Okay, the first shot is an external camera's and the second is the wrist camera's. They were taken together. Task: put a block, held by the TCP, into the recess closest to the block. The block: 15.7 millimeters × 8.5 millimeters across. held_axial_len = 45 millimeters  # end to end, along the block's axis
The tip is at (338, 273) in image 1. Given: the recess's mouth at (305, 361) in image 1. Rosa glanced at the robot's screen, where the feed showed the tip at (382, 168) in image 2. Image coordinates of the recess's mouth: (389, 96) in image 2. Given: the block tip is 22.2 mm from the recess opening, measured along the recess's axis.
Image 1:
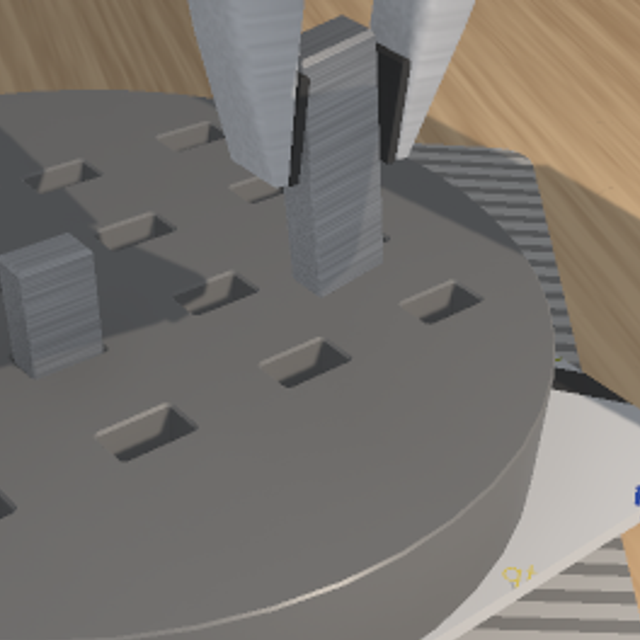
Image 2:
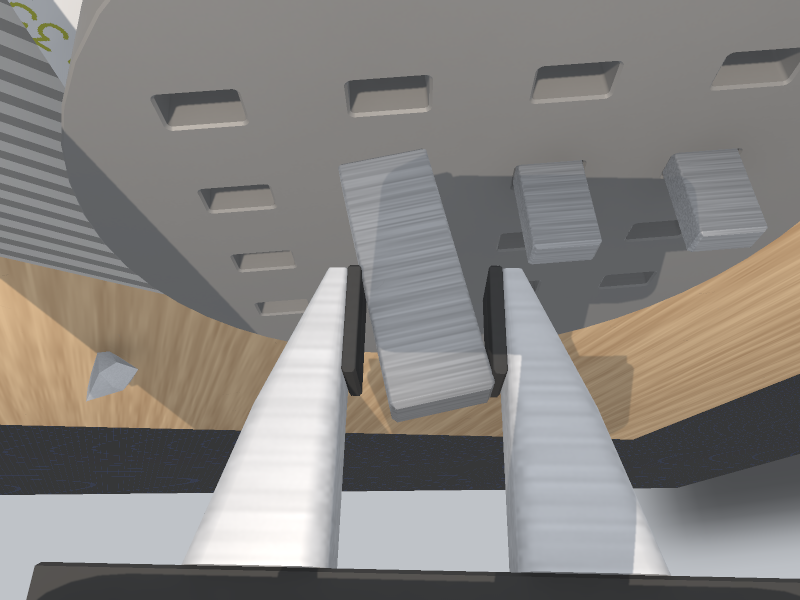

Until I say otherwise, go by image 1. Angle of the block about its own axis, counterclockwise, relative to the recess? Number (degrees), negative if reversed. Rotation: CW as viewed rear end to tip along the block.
+1

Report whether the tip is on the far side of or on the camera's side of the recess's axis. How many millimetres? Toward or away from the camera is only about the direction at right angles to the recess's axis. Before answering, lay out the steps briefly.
Image 1: tip at (338, 273), recess at (305, 361)
Image 2: tip at (382, 168), recess at (389, 96)
Let g be the gap along the axis, d the offset away from image 1's camera, and s the offset to the right in image 1
s ≈ 5.7 mm
In image 1 it looks 16.5 mm out along the axis: 0.82 g + 0.58 d - 0.01 s = 16.5
In image 2 it looks -2.4 mm across the axis (right is positive): -0.68 d - 0.73 s = -2.4
Solving: g = 22.0 mm, d = -2.6 mm
=> Camera's side, 2.6 mm

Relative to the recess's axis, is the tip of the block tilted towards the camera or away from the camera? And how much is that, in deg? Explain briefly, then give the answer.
If it were straight, the block would be seen about 59° from end-on
It's seen about 54° from end-on
Its rear end leans 59 - 54 = 5° towards the camera, so its tip points away from the camera
=> Away, 5 degrees

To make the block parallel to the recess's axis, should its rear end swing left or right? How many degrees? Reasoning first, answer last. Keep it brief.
Tip at (338, 273)
30 mm back along its center line: (328, 125)
If it were straight, that would be at (347, 117)
The difference has a component of 18.3 px left
At about 5.92 px/mm, that's 18.3 / 5.92 = 3.1 mm
Its rear end leans asin(3.1 / 30) = 6° that way, so its tip points right
=> Right, 6 degrees

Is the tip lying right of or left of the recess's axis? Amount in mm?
Right, 5.7 mm

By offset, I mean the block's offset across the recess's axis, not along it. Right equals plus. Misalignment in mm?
5.7 mm
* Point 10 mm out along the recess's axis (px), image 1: (306, 319)
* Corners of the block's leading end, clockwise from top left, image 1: (297, 281), (354, 249), (379, 265), (321, 298)
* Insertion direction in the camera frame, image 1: [-0.07, 0.69, 0.72]
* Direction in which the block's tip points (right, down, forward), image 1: [0.03, 0.63, 0.78]
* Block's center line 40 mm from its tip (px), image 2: (435, 374)
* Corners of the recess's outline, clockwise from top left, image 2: (346, 83), (430, 76), (429, 109), (350, 115)
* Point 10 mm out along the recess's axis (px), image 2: (392, 135)
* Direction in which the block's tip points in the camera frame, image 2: [-0.21, -0.88, 0.43]
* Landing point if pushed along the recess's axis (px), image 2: (375, 76)
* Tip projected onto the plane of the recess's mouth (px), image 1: (333, 370)
